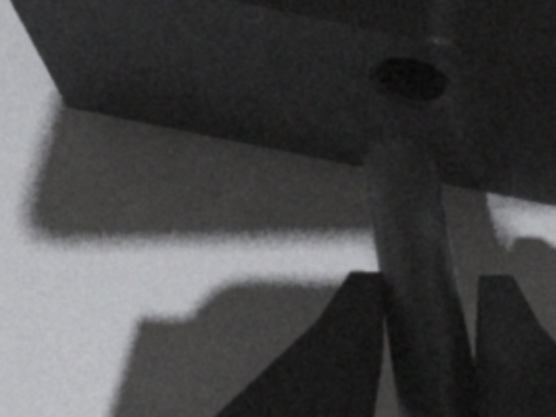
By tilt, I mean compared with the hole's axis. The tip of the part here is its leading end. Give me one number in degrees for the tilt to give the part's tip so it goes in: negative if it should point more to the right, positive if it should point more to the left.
-19°

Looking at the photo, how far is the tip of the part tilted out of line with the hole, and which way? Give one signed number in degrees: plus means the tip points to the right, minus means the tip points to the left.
-19°

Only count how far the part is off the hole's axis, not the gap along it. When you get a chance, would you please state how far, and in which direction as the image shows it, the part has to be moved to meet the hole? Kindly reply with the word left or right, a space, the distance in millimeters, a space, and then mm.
left 1 mm

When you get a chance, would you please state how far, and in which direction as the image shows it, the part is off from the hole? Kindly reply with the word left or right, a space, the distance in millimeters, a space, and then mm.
right 1 mm

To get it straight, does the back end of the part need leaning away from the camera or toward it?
Away from the camera

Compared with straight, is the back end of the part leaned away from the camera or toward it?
Toward the camera

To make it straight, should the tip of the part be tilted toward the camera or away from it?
The tip should be tilted 8° toward the camera.

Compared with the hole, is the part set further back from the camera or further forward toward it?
Further back

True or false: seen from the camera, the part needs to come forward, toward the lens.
True
